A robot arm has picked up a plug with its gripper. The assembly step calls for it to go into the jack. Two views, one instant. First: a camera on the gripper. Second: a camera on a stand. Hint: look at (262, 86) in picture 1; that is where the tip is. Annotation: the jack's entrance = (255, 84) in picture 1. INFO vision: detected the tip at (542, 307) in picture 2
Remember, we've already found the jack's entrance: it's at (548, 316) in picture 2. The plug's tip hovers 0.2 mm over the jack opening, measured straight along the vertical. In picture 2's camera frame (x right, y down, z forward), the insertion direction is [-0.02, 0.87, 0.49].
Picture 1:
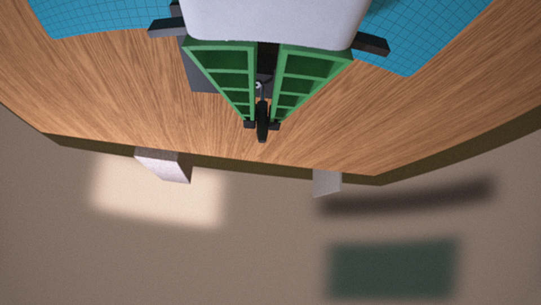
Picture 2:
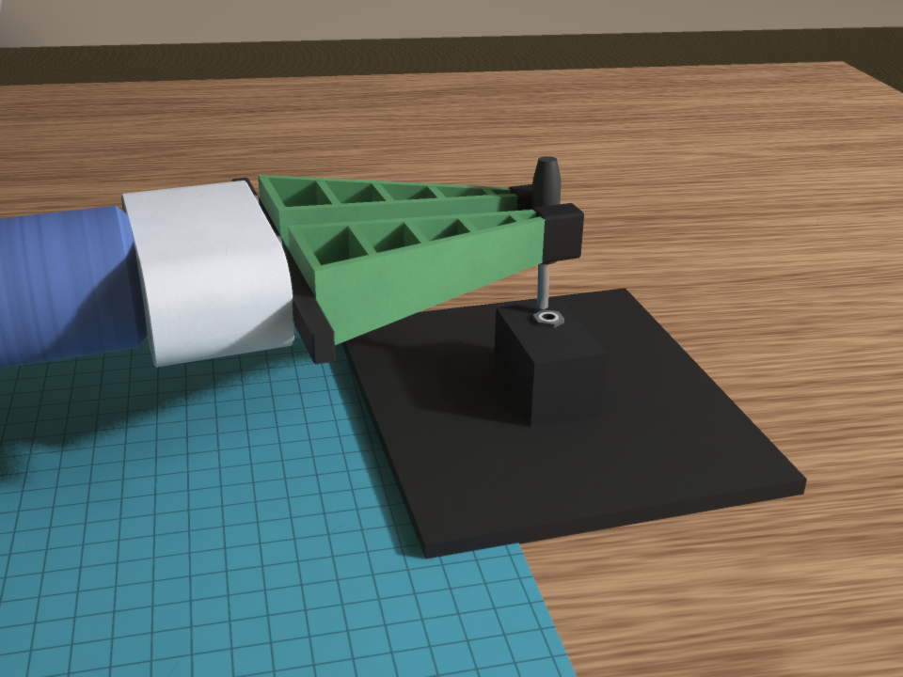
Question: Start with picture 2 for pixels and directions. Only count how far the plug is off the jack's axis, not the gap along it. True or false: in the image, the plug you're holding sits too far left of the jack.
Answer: True

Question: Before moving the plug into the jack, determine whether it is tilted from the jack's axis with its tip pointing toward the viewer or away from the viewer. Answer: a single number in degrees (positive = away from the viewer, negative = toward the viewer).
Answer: -3

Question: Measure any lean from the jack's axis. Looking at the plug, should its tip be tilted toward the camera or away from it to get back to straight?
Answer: away

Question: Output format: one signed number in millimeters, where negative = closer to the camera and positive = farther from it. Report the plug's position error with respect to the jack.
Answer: 5.9

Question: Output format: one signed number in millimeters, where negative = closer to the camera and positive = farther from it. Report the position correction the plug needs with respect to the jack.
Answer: -5.9

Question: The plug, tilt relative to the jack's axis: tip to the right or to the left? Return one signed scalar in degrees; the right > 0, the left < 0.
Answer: 2

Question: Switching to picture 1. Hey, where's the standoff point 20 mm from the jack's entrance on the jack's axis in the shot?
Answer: (253, 103)

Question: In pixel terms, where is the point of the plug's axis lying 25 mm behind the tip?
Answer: (262, 110)

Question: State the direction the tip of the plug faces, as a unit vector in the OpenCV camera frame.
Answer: [-0.01, -0.95, 0.30]

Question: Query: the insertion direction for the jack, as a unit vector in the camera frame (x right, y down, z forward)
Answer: [0.06, -0.95, 0.31]

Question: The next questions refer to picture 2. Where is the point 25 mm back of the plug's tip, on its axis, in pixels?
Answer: (544, 240)

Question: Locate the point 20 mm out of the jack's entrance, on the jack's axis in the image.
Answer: (552, 263)

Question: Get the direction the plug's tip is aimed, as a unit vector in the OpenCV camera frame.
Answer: [0.01, 0.90, 0.44]

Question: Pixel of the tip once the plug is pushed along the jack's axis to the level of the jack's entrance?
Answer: (542, 308)

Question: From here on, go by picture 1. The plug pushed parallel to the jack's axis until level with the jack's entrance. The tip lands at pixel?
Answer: (262, 85)

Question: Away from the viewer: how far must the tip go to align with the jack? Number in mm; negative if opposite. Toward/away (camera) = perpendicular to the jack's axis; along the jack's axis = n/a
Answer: -0.3
